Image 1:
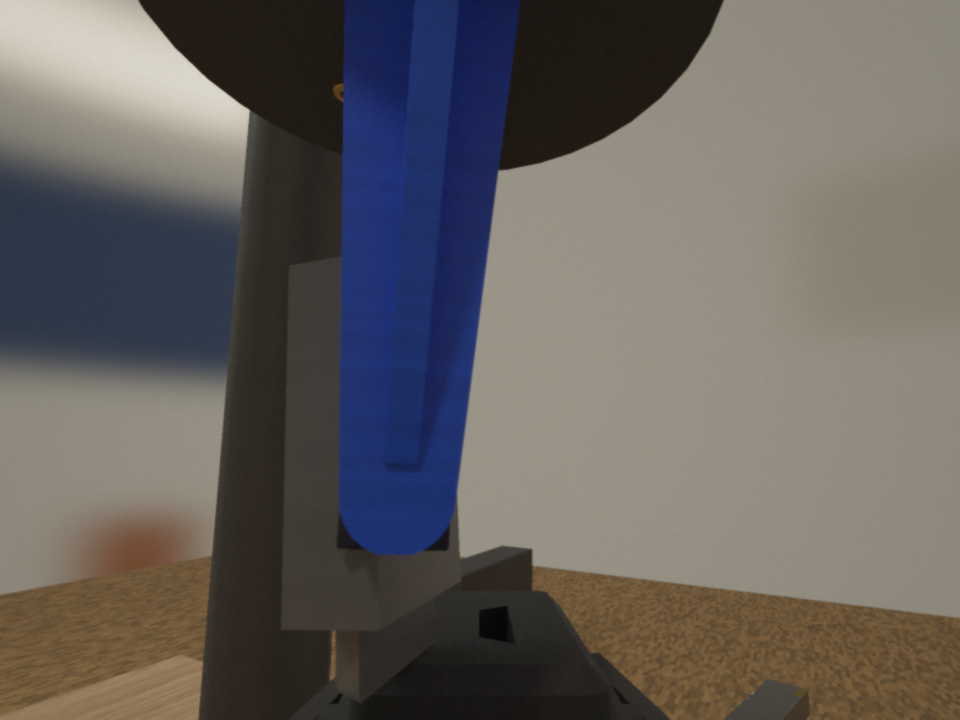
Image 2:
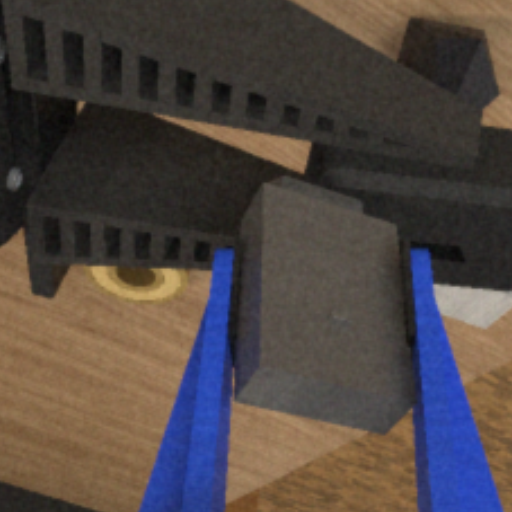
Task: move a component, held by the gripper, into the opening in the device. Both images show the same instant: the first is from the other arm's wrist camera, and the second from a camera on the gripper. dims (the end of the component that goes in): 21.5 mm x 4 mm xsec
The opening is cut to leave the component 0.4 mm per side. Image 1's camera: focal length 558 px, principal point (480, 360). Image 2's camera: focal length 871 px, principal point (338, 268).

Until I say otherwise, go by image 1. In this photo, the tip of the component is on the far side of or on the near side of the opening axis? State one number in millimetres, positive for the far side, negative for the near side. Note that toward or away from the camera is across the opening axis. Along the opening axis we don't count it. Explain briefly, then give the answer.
Image 1: tip at (387, 668), opening at (495, 622)
Image 2: tip at (318, 194), opening at (415, 249)
Let g be the gap along the axis, d the offset away from image 1's camera, and s the offset to the right in image 1
s ≈ -13.9 mm
In image 1 it looks -4.8 mm out along the axis: 0.97 g + 0.22 d + 0.02 s = -4.8
In image 2 it looks -16.8 mm across the axis (right is positive): 0.96 d - 0.28 s = -16.8
Solving: g = 0.2 mm, d = -21.6 mm
Answer: -21.6

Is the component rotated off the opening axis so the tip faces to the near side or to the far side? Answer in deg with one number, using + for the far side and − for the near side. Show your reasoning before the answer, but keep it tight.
If it were straight, the component would be seen about 73° from end-on
It's seen about 74° from end-on
Its back end leans 74 - 73 = 1° to the far side, so its tip points to the near side
Answer: -1

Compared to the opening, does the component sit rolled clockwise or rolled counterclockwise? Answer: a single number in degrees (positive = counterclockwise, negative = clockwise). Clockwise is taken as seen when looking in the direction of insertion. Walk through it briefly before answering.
Across its tip, its midline runs from (371, 667) to (402, 668)
Matched to the opening, that would run from (370, 669) to (404, 667)
So it's rolled about 15° clockwise
Answer: -15

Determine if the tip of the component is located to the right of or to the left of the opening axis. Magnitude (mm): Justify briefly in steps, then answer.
Tip at (387, 668), opening at (495, 622)
Gap along the axis ≈ 0.3 mm
Pushed straight in, it lands at (387, 670)
Its miss has a component of 105.1 px left
Scale that way ≈ 7.55 px/mm
Offset = 105.1 / 7.55 = 13.9 mm
Answer: 13.9 mm left

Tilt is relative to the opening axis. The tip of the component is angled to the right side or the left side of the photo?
It is angled to the right side.

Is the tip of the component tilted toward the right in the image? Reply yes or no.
yes

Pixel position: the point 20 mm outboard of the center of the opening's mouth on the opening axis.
(494, 487)

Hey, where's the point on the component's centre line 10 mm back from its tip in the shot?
(385, 574)

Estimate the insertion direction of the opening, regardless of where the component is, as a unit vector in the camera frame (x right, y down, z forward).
[0.00, 0.98, -0.21]

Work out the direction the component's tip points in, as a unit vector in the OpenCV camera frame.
[0.05, 0.97, -0.22]

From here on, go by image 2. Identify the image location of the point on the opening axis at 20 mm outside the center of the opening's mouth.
(424, 333)

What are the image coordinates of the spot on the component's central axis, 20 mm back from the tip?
(321, 277)

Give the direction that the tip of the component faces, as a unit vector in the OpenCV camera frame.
[-0.04, -0.76, 0.65]

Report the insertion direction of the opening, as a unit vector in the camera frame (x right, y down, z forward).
[-0.02, -0.79, 0.61]

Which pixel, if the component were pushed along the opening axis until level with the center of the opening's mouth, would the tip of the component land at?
(318, 193)
